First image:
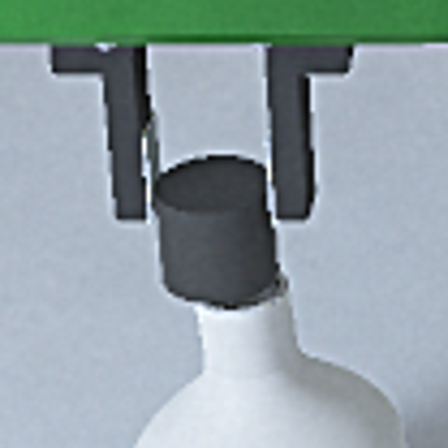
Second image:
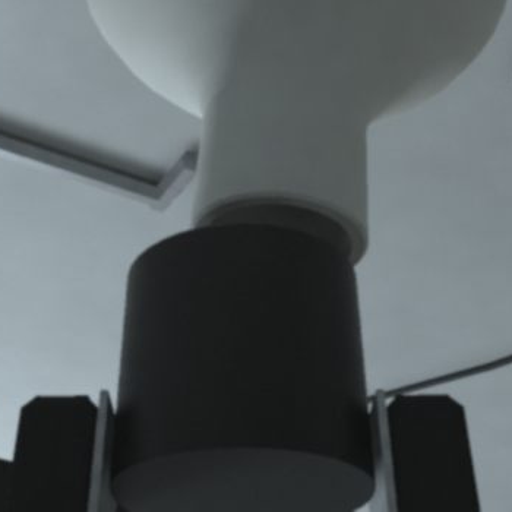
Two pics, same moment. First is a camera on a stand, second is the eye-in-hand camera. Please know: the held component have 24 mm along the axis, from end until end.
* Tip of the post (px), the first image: x=241, y=288
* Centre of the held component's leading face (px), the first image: x=220, y=274
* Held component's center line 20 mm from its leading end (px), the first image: x=214, y=199
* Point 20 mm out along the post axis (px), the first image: x=229, y=215
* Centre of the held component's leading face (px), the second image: x=241, y=282
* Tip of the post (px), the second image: x=277, y=244
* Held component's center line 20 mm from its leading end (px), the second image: x=242, y=451
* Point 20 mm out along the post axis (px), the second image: x=269, y=404
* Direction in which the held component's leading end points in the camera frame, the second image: [0.00, -0.76, 0.65]
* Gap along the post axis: 5 mm
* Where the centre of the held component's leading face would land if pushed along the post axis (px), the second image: x=244, y=246
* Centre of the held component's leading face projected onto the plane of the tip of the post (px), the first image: x=223, y=292
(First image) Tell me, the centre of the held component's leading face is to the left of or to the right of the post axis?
Left
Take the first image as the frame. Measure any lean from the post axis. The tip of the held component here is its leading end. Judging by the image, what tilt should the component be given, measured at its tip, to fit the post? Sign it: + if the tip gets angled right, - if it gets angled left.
4°
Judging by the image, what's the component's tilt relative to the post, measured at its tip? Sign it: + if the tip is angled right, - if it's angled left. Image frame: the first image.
-4°
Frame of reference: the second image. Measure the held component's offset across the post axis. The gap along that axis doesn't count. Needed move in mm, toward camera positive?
1 mm
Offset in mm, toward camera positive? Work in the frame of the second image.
-1 mm
